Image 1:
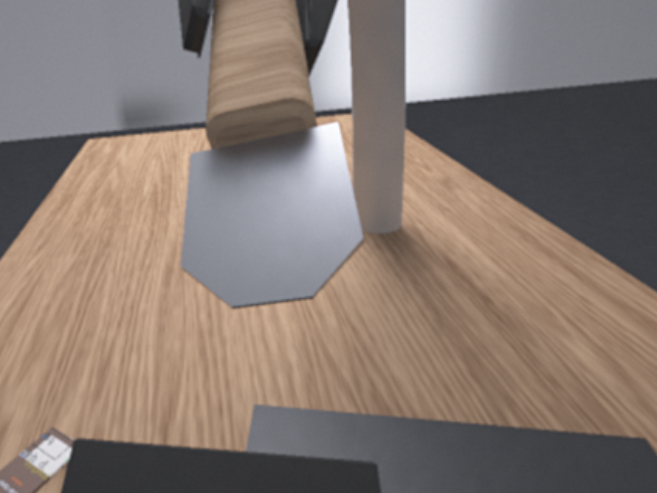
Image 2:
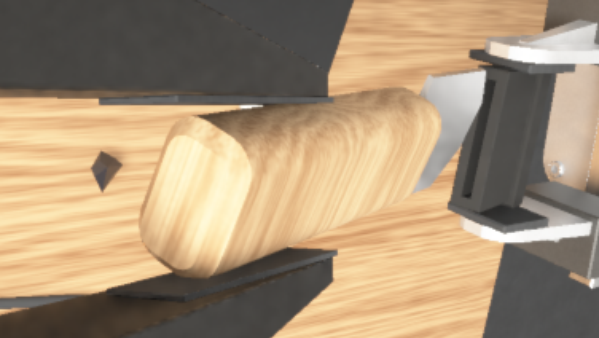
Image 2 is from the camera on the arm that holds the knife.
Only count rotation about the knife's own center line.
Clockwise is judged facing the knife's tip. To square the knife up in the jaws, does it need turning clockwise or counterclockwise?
Clockwise

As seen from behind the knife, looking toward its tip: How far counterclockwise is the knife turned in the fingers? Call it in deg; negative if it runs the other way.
-30

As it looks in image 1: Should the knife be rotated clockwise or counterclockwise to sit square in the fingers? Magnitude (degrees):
Clockwise, 30°
